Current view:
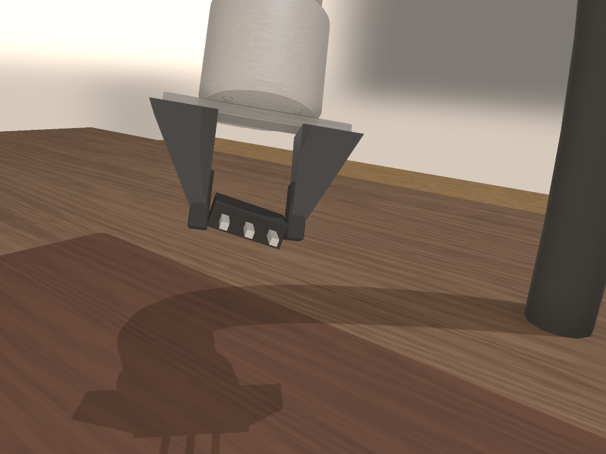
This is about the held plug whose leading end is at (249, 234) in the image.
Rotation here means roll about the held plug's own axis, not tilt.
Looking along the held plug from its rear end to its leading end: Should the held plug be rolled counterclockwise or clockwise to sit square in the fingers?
clockwise

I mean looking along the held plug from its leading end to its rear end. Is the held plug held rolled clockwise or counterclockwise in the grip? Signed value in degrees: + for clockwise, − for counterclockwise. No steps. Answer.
12

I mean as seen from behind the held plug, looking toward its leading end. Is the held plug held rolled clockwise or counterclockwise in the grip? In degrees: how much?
12 degrees counterclockwise
